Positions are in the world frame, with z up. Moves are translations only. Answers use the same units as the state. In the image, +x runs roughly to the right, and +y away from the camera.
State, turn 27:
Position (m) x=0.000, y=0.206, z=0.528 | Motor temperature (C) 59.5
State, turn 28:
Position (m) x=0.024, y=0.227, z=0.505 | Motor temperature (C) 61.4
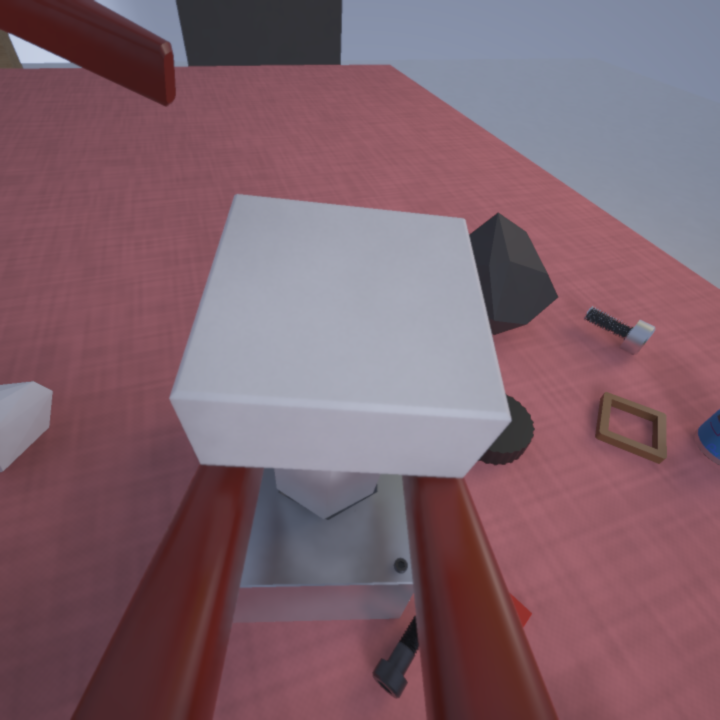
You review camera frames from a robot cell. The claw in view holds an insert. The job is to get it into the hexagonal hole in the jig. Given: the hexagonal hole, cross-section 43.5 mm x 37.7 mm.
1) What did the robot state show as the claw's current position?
x=0.024, y=0.227, z=0.505

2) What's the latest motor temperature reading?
61.4 C

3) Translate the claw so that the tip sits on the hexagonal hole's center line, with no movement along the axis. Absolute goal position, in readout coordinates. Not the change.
x=0.025, y=0.228, z=0.505
